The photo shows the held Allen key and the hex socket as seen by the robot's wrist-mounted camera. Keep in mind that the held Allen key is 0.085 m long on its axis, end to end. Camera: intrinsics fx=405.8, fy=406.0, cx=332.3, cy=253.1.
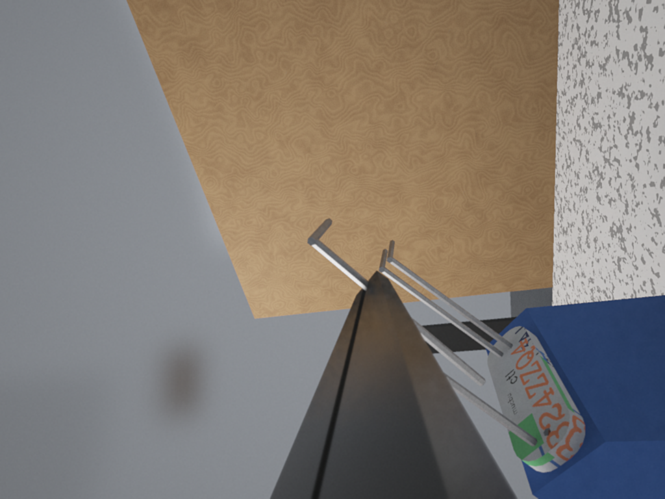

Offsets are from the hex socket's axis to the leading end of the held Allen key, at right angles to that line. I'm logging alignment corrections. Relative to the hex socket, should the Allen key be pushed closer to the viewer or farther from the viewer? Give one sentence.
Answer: It should be pushed farther from the viewer.

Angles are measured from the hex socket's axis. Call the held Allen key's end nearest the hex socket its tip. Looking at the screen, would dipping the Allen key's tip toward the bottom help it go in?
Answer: No
